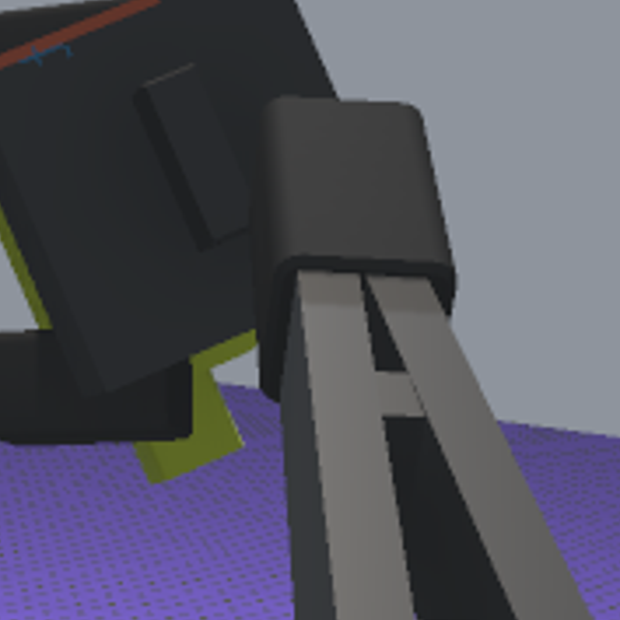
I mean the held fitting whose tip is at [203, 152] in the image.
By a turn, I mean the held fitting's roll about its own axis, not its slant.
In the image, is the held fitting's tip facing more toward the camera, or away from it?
toward

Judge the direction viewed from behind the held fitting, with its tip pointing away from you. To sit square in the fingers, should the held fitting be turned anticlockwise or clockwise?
anticlockwise
